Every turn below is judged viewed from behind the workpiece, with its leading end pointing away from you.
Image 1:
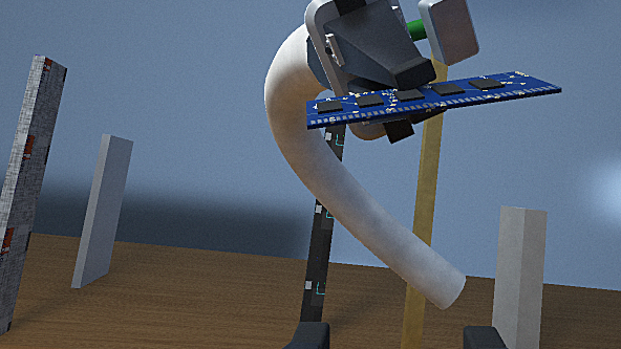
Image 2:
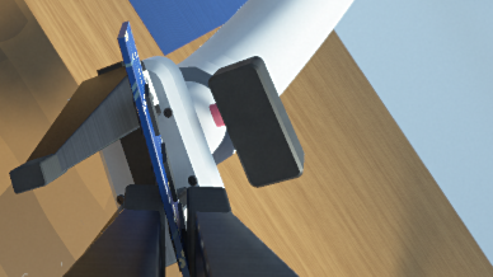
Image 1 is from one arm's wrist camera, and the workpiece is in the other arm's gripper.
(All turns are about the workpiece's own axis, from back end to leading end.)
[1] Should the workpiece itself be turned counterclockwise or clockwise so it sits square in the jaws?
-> Clockwise
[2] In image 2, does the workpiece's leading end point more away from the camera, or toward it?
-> Away
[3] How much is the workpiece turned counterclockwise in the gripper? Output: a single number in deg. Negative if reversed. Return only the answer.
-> 15
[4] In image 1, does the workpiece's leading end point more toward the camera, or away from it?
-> Toward
